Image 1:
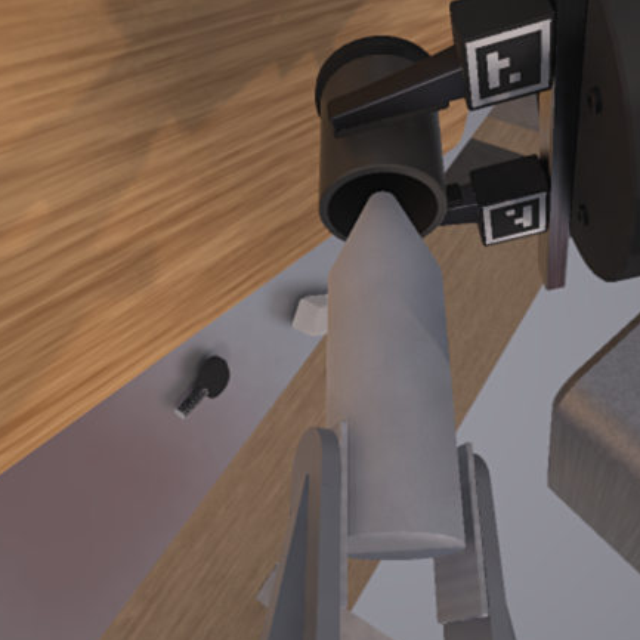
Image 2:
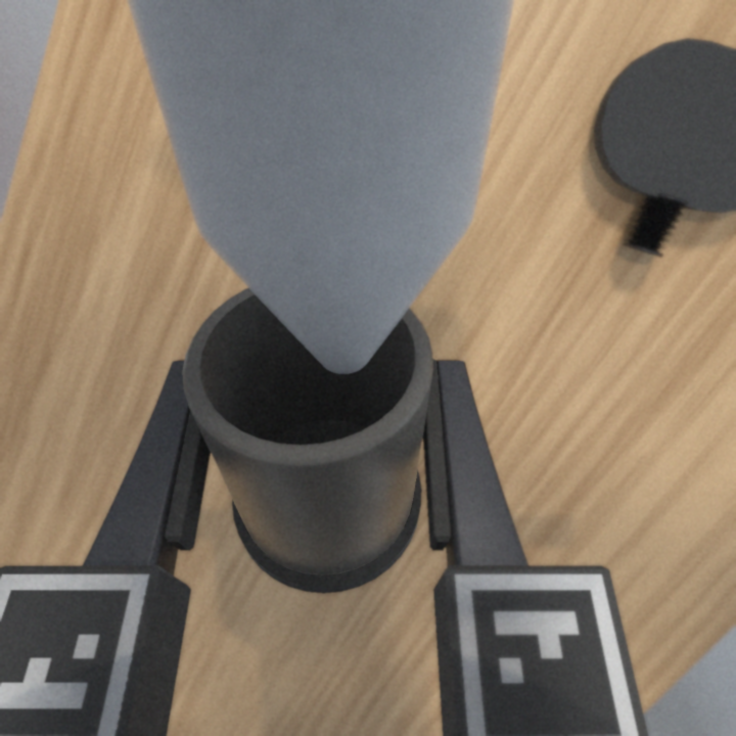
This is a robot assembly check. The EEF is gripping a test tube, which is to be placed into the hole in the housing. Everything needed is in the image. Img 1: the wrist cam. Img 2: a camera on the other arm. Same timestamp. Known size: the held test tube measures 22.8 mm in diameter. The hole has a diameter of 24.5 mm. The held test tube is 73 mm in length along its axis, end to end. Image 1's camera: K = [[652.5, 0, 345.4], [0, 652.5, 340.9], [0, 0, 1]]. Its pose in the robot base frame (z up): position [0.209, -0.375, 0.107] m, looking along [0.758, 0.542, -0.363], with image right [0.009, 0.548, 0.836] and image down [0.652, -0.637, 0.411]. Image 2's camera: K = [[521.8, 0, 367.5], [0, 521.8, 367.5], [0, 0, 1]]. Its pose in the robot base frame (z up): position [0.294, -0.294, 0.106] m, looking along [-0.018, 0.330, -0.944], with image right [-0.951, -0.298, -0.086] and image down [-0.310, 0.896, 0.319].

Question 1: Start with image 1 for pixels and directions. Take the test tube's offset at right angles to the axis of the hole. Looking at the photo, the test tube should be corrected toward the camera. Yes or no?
No
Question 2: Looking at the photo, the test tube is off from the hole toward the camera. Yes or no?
Yes
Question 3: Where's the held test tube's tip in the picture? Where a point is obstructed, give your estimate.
(382, 200)
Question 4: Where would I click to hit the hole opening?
(382, 211)
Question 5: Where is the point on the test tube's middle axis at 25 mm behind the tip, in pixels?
(385, 299)
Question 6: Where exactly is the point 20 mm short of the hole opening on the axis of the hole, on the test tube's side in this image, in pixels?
(385, 287)
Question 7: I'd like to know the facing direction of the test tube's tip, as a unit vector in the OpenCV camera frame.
[0.00, -0.88, 0.48]
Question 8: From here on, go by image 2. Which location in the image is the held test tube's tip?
(344, 353)
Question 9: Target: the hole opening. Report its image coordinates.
(308, 352)
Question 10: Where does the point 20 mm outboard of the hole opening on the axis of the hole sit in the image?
(288, 198)
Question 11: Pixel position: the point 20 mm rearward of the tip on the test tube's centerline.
(335, 197)
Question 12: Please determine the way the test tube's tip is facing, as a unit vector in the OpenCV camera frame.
[0.00, 0.63, 0.78]
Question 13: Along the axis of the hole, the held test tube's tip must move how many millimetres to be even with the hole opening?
0.6 mm
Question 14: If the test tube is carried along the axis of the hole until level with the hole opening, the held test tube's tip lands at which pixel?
(344, 357)
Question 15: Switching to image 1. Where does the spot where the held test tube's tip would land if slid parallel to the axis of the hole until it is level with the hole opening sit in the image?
(382, 198)
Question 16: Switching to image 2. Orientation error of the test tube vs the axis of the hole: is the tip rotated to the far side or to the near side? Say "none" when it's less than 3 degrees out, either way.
none
